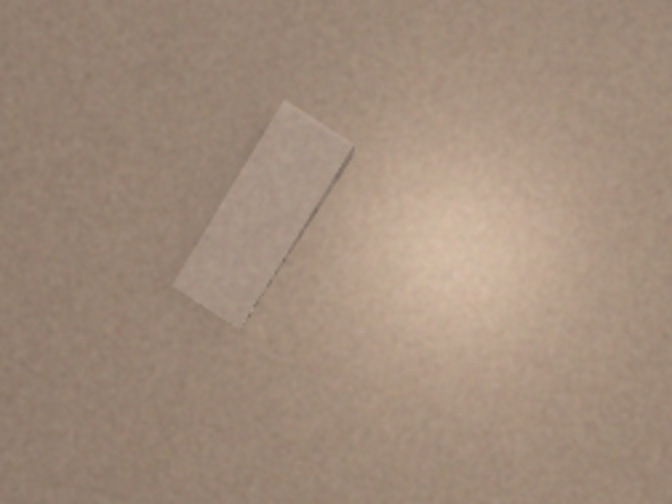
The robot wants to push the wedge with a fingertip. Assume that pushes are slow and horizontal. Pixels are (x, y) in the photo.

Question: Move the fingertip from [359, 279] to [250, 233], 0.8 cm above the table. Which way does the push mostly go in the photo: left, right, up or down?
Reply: left

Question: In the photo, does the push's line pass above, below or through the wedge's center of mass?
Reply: Below it

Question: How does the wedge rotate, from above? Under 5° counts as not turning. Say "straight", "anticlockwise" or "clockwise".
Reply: clockwise
